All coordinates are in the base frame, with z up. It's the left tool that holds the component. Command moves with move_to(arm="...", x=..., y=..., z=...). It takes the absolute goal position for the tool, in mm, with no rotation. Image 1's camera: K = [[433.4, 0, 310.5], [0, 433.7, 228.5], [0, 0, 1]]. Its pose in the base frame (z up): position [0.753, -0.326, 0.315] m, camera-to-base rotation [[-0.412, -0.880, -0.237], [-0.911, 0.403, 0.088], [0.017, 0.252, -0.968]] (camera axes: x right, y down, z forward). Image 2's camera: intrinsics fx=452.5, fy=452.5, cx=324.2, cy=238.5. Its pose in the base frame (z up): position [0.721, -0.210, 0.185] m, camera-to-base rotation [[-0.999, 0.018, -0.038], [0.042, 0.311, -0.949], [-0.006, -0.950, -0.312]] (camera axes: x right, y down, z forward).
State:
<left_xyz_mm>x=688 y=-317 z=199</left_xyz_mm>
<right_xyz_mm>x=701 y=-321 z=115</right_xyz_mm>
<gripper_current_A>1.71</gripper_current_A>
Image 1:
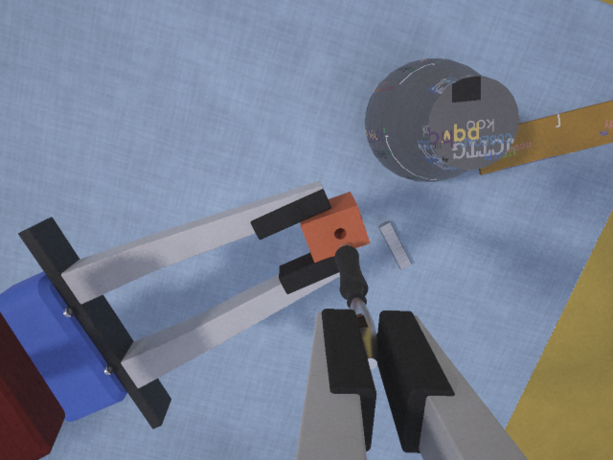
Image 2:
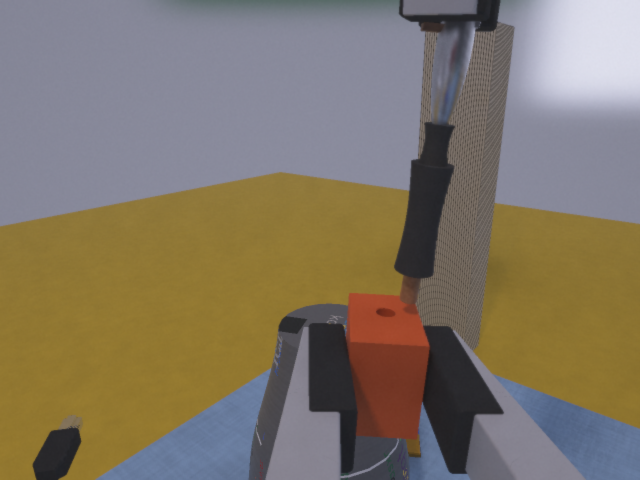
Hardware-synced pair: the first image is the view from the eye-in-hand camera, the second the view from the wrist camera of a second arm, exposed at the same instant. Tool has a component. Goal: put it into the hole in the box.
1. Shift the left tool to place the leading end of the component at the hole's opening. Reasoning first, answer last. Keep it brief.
Now at x=688 y=-317 z=199
Move by x=6 y=-1 z=-4
x: 688 + 6 = 694
y: -317 - 1 = -318
z: 199 - 4 = 195
=> move_to(arm="left", x=694, y=-318, z=195)

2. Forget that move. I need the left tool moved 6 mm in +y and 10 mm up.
move_to(arm="left", x=688, y=-311, z=209)
